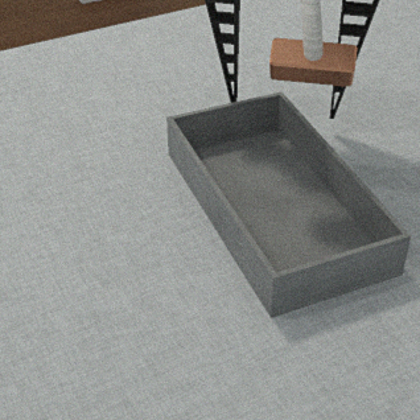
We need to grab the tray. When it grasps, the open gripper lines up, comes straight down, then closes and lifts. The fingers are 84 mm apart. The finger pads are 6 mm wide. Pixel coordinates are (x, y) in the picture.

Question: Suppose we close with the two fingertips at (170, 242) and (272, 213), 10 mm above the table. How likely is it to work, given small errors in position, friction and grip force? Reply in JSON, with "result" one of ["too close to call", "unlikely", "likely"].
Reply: {"result": "likely"}
